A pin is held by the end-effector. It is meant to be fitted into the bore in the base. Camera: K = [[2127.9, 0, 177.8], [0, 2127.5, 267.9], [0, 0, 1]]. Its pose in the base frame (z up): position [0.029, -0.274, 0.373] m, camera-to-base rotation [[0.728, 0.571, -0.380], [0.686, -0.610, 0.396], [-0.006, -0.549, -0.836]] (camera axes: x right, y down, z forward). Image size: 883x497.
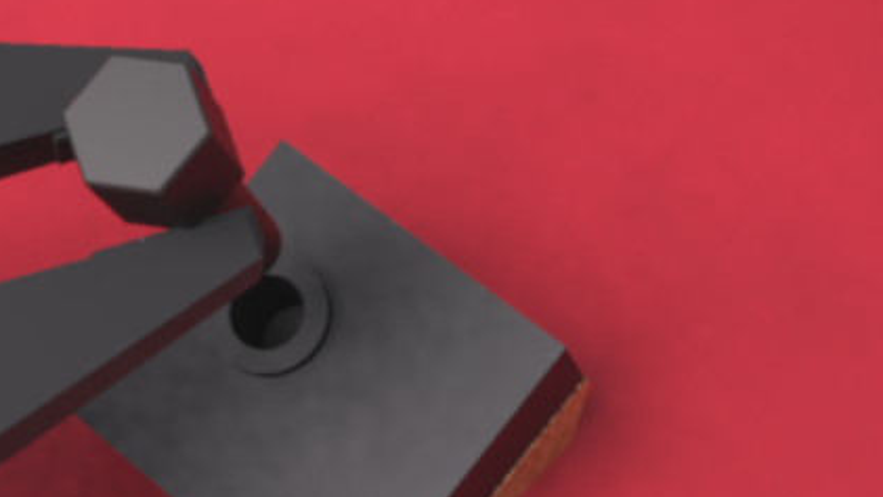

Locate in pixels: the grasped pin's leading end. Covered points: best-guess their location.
(244, 244)
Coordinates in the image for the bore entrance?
(266, 312)
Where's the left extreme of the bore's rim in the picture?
(228, 314)
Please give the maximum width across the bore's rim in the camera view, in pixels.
78 px
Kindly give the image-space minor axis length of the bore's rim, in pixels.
73 px
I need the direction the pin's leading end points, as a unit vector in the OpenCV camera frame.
[0.25, 0.23, 0.94]
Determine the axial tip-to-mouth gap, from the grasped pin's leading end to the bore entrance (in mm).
34.6 mm
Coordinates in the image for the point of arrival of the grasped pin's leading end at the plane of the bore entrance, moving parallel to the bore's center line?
(294, 292)
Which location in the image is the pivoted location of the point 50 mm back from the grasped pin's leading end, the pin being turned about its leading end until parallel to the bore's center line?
(153, 157)
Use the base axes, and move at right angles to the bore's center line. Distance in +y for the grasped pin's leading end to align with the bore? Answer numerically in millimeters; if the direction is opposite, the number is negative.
-5.4
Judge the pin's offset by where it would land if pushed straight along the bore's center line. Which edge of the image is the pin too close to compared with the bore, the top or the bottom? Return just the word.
top
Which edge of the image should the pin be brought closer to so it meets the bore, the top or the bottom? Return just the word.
bottom
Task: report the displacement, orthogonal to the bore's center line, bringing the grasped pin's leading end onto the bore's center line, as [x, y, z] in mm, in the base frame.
[-1.9, -5.4, -2.5]
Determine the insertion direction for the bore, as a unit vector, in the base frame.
[0.00, 0.42, -0.91]
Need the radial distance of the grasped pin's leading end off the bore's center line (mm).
6.3 mm
